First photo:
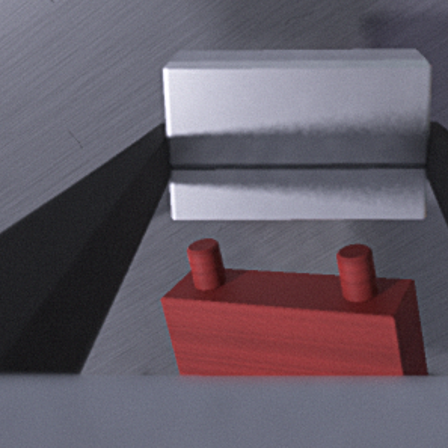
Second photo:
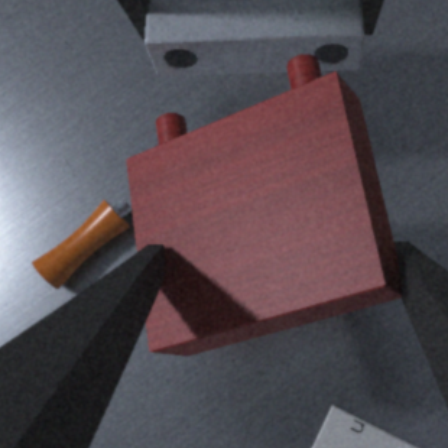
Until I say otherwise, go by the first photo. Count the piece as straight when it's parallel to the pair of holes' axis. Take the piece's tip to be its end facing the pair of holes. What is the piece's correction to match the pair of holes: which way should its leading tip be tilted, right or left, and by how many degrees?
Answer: Right, 9.5 degrees
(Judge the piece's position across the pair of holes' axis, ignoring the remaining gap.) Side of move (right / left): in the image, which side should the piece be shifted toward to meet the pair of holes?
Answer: Right
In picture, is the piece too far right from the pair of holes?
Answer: No
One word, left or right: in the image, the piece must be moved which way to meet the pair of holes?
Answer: right
